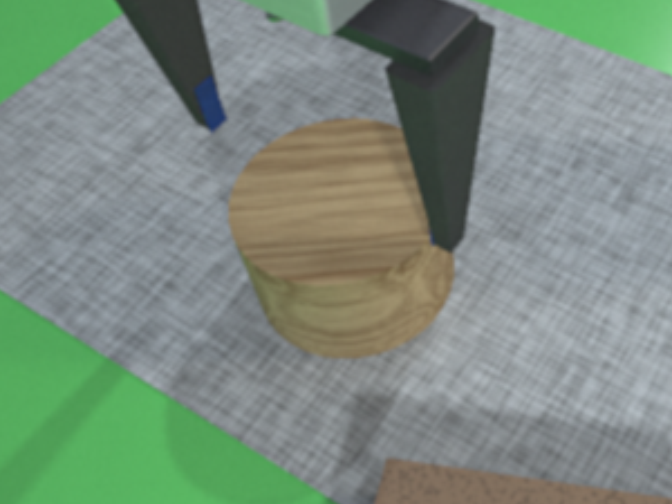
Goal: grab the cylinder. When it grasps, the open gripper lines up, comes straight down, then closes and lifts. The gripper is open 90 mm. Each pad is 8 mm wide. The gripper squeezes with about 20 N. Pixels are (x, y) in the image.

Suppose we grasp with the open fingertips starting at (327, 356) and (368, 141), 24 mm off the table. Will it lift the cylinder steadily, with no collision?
Yes.
